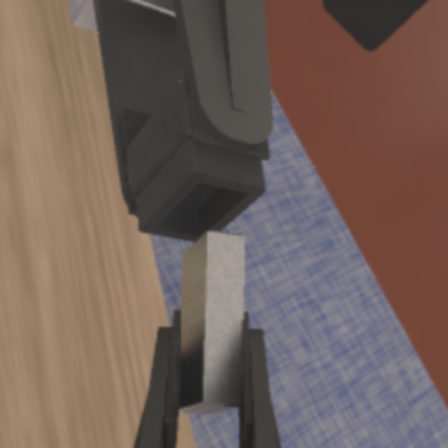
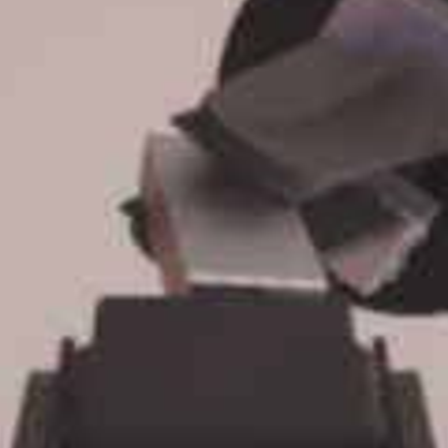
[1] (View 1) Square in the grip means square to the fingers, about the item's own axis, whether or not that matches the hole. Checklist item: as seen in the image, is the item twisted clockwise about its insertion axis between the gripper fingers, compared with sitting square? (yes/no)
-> Yes
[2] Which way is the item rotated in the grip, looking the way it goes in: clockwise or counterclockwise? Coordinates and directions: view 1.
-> clockwise
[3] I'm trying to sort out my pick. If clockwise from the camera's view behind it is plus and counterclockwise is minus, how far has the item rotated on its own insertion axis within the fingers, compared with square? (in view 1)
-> 20°
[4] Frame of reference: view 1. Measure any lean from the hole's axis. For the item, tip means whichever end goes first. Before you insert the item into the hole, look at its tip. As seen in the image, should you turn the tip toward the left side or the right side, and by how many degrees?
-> The left side, 7 degrees
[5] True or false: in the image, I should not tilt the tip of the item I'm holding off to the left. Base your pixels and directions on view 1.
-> False
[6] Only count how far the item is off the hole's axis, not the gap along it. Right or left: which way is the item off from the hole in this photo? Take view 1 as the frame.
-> It's off to the right.
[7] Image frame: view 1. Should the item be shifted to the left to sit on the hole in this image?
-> Yes
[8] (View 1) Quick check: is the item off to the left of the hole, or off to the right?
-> It's off to the right.
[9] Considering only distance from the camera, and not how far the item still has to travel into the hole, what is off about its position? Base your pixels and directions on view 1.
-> It is too close to the camera
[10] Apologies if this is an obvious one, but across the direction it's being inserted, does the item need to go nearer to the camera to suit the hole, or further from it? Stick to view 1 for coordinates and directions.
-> further
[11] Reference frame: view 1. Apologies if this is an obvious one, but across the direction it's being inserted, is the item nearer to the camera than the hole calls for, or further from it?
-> nearer
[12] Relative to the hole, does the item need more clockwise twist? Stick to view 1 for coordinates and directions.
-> Yes.
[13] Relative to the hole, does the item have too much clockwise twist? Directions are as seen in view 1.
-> No.
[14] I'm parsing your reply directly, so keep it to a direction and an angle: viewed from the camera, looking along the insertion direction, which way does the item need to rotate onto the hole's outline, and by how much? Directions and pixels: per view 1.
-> clockwise 11°
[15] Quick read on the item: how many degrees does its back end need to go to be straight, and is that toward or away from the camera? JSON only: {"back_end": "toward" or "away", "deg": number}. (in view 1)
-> {"back_end": "toward", "deg": 7}
